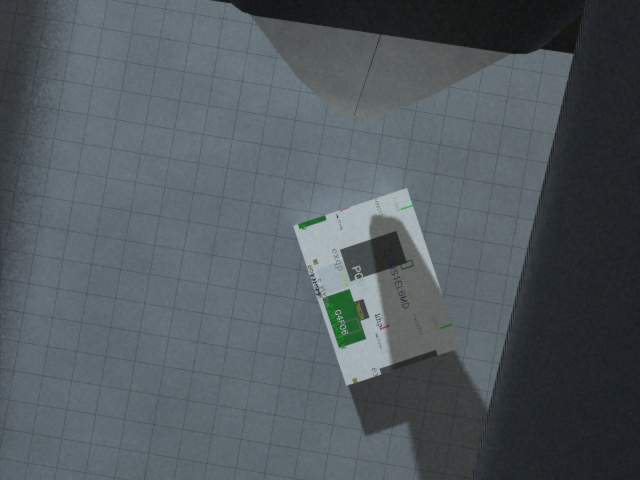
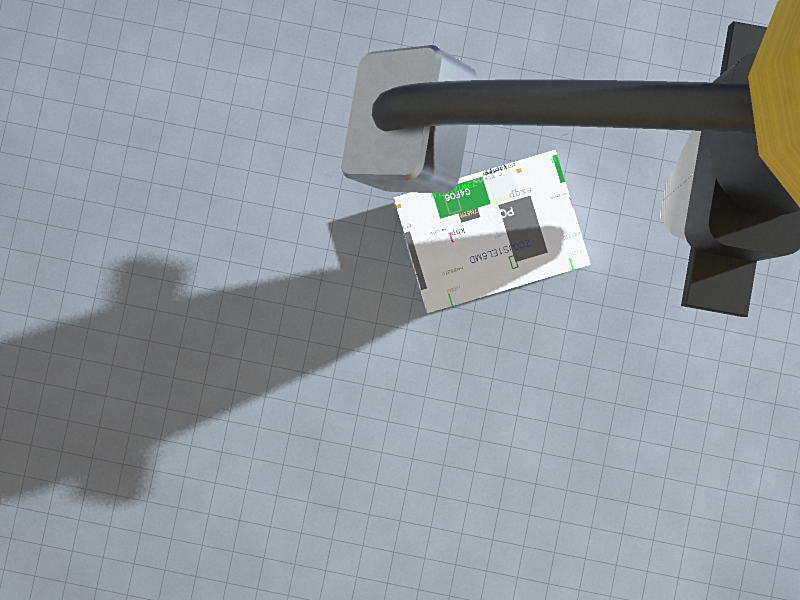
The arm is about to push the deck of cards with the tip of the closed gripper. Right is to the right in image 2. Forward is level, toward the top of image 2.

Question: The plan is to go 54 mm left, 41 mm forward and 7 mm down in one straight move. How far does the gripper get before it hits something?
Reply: All the way
